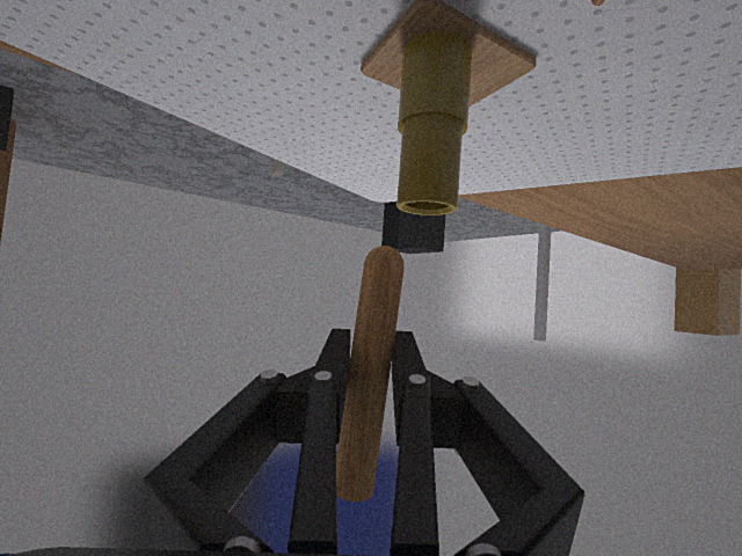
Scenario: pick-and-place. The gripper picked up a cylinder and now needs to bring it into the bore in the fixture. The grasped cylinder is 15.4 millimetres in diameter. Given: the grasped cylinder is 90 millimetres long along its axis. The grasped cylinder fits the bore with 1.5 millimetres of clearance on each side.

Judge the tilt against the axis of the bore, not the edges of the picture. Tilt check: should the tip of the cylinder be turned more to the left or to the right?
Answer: left
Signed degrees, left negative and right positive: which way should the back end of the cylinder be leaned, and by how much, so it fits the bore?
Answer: +4°
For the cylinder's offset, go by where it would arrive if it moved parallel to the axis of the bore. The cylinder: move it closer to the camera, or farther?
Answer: Farther
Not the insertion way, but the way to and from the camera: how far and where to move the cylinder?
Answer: 14.8 mm farther from the camera
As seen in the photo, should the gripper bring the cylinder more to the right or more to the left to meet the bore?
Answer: It should bring it more to the right.
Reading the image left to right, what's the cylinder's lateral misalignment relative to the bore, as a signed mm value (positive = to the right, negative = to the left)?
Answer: -14.7 mm
